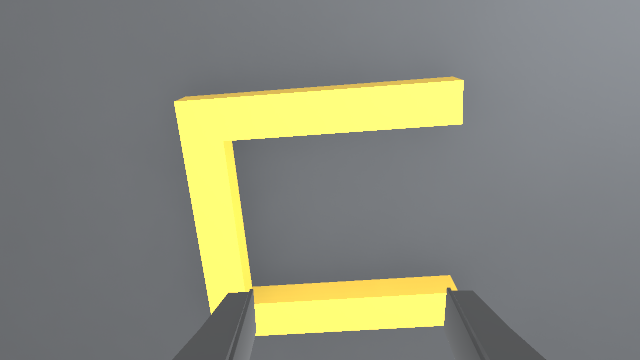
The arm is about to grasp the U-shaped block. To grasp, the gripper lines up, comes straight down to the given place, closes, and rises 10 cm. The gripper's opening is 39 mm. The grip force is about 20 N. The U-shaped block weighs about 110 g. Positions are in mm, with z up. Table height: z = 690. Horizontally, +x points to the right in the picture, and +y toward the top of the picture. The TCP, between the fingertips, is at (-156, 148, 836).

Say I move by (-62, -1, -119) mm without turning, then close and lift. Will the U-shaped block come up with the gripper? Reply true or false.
false

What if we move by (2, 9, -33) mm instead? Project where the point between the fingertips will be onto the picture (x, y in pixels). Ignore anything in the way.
(351, 208)

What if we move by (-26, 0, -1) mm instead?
(226, 305)
